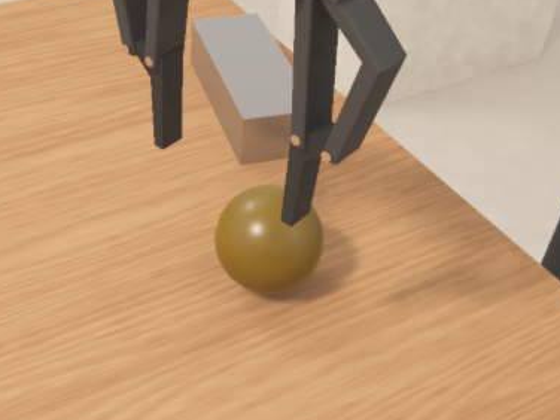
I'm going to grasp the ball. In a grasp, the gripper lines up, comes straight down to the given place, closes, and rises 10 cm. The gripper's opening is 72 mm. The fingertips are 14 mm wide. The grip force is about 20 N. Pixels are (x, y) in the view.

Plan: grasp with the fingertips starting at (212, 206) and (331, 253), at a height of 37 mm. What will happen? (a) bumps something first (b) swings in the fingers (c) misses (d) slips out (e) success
e
